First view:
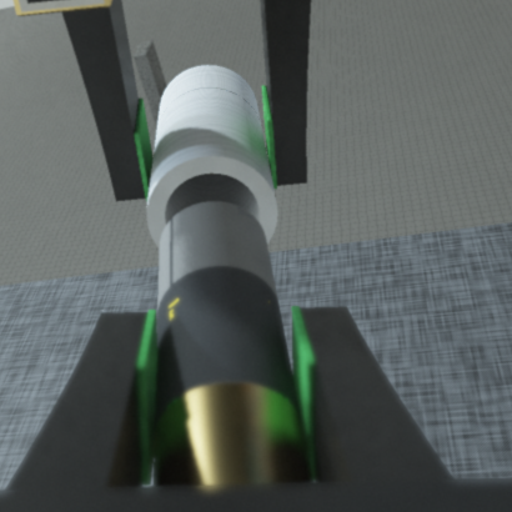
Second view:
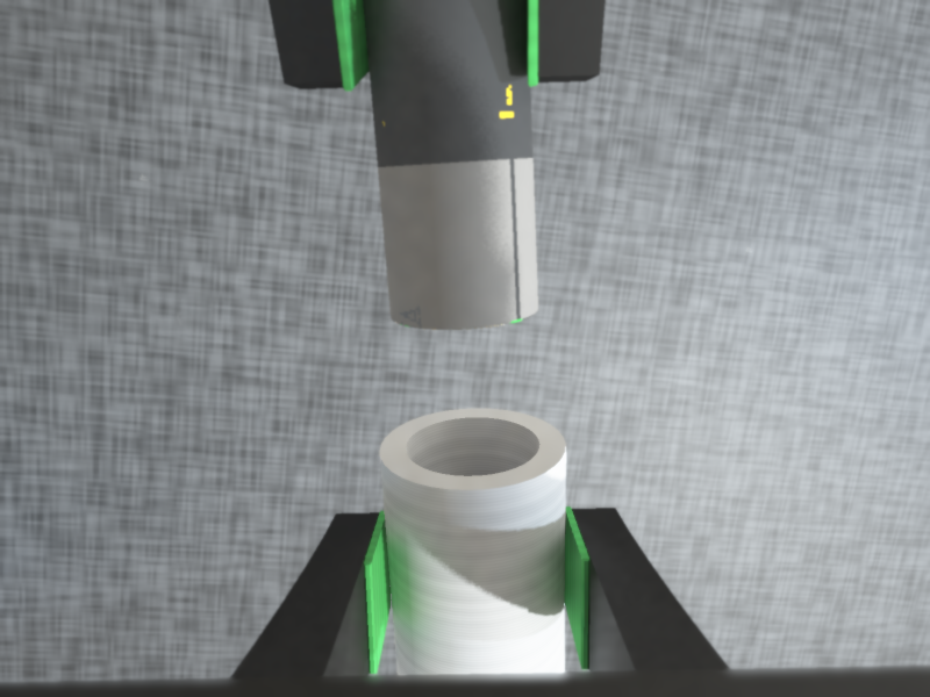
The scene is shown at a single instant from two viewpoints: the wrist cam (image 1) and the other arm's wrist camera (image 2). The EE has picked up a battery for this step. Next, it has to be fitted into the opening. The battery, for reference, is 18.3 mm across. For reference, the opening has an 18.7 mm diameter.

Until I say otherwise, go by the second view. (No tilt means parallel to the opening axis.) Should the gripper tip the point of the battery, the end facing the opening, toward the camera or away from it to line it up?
Away from it
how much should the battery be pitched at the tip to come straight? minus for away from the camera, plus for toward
-4°
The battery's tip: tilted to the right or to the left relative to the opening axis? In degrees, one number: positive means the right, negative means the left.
1
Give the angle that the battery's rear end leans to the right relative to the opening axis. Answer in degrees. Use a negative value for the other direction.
-1
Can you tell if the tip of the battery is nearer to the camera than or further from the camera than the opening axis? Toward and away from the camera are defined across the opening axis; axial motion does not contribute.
nearer
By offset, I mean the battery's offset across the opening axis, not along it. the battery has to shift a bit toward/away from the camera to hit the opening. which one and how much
away, 5.3 mm
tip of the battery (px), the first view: (213, 246)
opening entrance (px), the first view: (212, 215)
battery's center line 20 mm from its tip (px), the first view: (219, 323)
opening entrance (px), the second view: (472, 444)
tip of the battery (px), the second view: (464, 314)
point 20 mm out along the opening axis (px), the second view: (467, 305)
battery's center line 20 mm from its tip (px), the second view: (454, 148)
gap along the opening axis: 20.2 mm
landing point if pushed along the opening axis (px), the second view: (470, 461)
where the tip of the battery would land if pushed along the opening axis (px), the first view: (211, 192)
